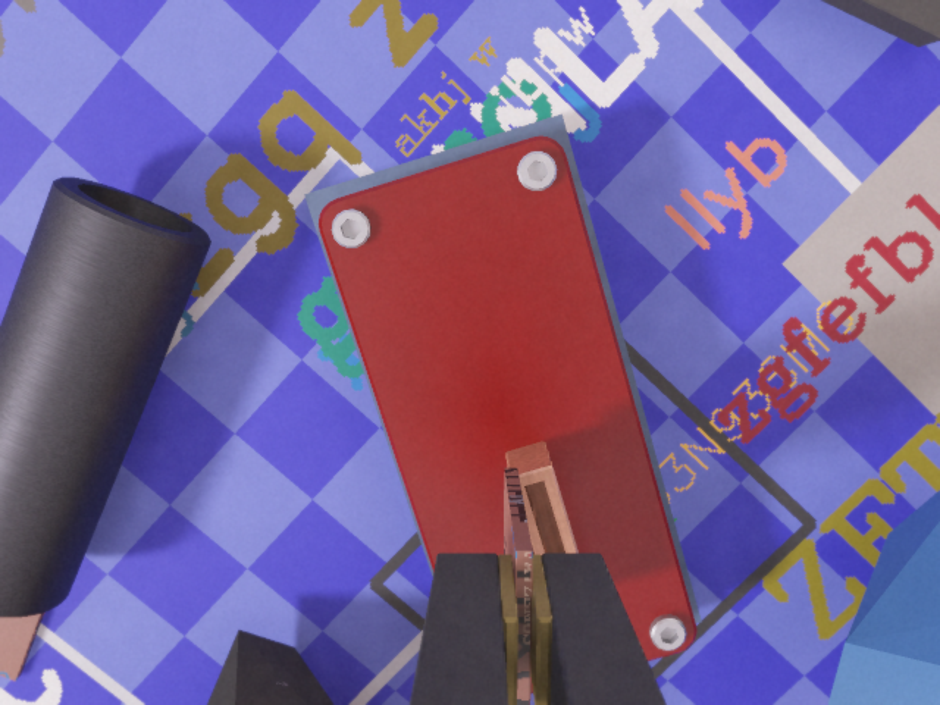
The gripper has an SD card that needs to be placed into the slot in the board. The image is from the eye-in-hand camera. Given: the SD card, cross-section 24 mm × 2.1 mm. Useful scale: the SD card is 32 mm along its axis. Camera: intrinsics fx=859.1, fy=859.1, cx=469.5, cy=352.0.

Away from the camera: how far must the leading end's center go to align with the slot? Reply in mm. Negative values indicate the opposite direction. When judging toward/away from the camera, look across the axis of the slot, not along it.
4.4
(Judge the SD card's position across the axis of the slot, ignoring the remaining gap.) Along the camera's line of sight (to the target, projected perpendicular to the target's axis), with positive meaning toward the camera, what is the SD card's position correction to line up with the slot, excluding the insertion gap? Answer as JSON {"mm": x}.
{"mm": -4.4}
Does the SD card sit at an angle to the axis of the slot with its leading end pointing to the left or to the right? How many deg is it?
0.0°
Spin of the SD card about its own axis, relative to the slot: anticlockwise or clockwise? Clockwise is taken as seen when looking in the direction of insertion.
Clockwise
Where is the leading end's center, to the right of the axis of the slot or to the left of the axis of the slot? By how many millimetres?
Left, 6.8 mm
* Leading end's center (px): [510, 538]
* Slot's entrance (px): [555, 553]
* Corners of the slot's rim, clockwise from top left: [524, 486], [543, 480], [585, 618], [566, 624]
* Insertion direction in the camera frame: [0.00, -0.19, 0.98]
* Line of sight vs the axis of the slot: 24.7°
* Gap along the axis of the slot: 1.2 mm
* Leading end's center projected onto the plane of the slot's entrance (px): [509, 535]
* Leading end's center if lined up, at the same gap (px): [556, 556]
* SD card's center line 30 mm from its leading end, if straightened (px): [522, 633]
